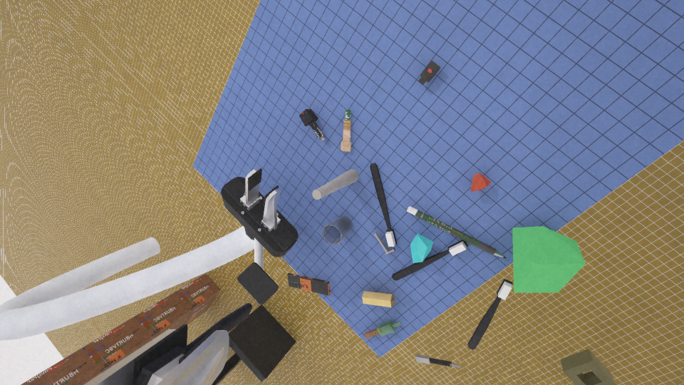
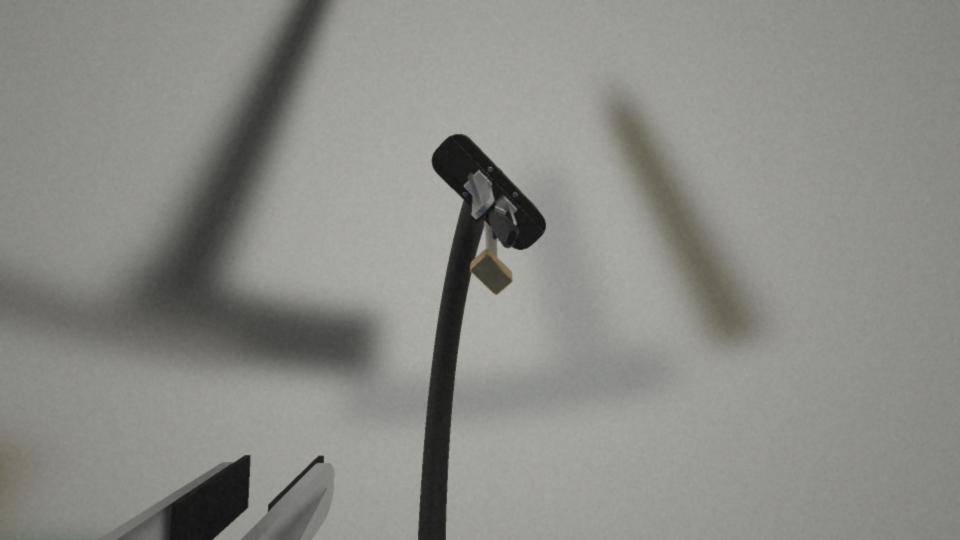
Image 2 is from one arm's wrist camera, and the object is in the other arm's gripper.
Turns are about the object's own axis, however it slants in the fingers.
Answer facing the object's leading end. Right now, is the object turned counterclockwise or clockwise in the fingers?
counterclockwise
